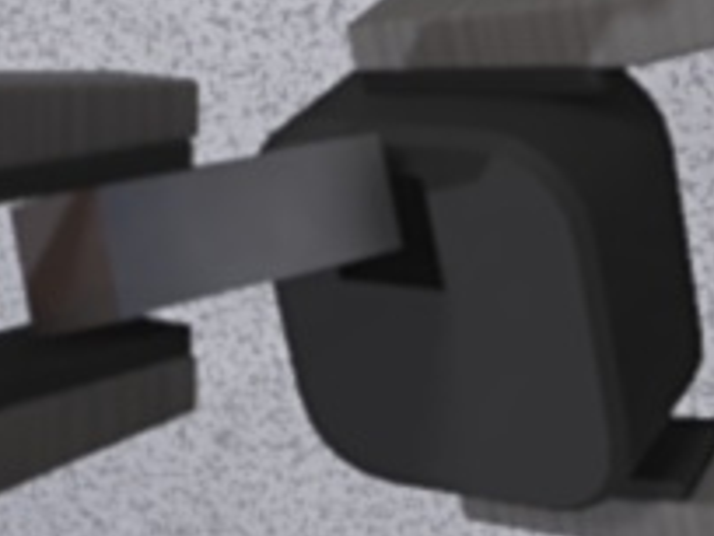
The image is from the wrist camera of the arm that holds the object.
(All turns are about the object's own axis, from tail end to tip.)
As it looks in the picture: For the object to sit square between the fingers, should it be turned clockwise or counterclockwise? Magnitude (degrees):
16° clockwise

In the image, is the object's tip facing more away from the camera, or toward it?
Away

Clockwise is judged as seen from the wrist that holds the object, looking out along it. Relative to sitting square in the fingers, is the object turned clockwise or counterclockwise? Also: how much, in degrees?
16° counterclockwise

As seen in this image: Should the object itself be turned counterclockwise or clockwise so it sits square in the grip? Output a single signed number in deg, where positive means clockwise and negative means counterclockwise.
16
